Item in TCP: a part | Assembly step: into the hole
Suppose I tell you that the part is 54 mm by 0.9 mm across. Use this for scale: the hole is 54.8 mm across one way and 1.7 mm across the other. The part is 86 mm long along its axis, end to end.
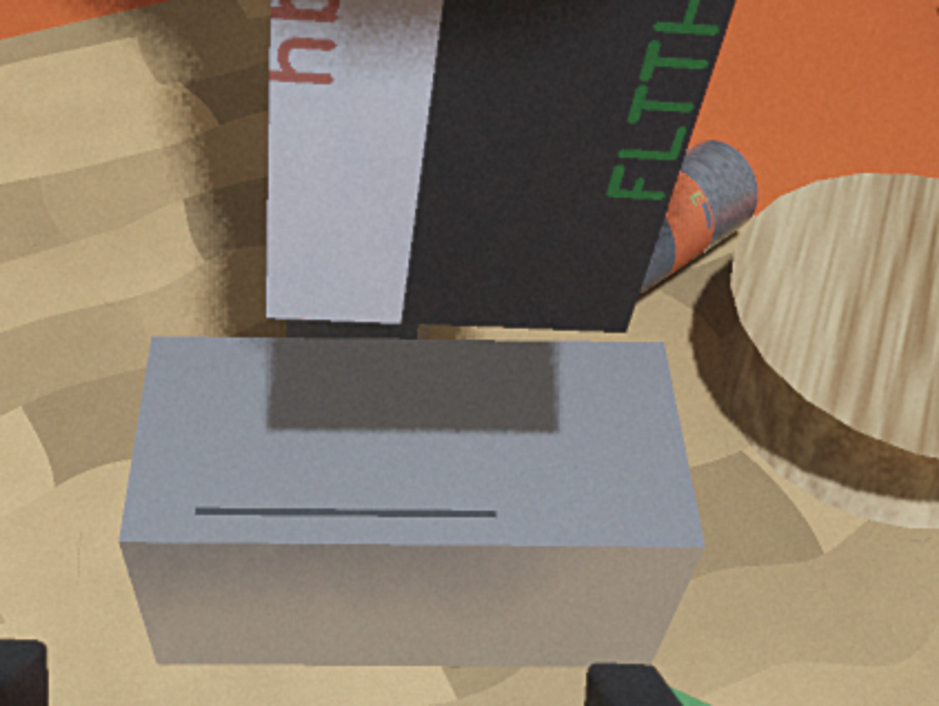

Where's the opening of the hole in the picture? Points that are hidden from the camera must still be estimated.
[345, 512]
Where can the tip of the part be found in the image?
[448, 324]
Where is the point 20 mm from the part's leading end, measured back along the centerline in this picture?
[468, 208]
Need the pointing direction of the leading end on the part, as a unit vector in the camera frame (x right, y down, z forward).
[-0.09, 0.64, 0.76]
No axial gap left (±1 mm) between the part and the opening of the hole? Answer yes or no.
No
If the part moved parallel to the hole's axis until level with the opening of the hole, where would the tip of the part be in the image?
[431, 507]
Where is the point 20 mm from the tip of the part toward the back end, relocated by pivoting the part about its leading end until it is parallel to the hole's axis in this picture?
[458, 216]
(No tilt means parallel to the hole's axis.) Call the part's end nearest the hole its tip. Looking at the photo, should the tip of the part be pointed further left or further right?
It should be pointed further right.
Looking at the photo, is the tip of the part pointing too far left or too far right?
It's pointing too far left.
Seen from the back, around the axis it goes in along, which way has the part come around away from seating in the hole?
Counterclockwise
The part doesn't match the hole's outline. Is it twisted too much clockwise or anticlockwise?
anticlockwise
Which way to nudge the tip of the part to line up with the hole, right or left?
Left
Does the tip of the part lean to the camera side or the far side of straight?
It leans to the camera side, by 6°.
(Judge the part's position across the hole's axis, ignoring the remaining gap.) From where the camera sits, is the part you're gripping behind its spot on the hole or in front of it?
Behind
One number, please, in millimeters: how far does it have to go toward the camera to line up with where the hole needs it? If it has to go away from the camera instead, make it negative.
+2.0 mm
